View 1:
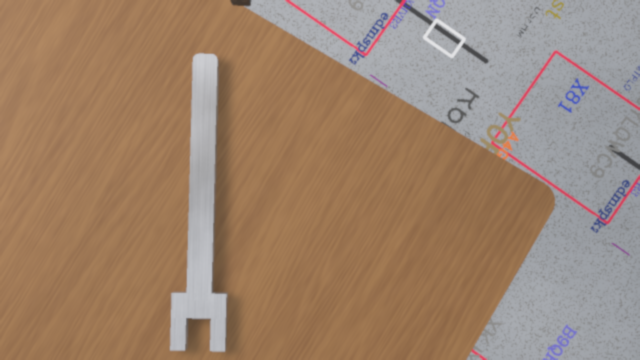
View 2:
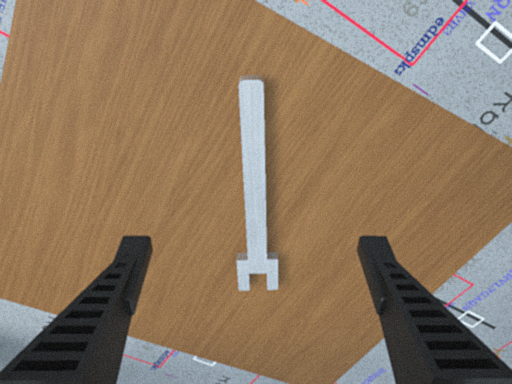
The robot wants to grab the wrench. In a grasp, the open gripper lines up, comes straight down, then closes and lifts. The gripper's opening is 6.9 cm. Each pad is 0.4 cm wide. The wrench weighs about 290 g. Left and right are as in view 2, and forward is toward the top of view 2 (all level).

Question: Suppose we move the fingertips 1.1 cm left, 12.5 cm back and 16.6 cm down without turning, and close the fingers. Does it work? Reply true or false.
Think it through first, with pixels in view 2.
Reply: Open fingertips: (199, 225) and (281, 225)
Their height above the table: 0.5 cm
Way in: clear.
The fingers overlap it by 0.5 cm from their tips.
Width at the pads: 1.6 cm
Once gripped, the pads press on it head-on.
Weight: about 290 g
Center of mass: (255, 208), 1.7 cm horizontally from the middle of where it's gripped
The pads can hold that.
Answer: true

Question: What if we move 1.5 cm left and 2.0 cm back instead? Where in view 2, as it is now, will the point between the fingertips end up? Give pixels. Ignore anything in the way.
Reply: (215, 285)

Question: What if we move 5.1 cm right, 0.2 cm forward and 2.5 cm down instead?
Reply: (387, 195)

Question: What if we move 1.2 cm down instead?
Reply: (254, 221)

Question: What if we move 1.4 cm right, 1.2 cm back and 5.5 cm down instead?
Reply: (285, 183)

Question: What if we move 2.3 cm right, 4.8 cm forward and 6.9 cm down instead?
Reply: (309, 41)

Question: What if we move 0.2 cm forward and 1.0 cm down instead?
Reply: (255, 220)

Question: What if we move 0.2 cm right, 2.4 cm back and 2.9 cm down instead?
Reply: (259, 241)

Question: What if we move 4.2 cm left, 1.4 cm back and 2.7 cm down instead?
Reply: (151, 226)
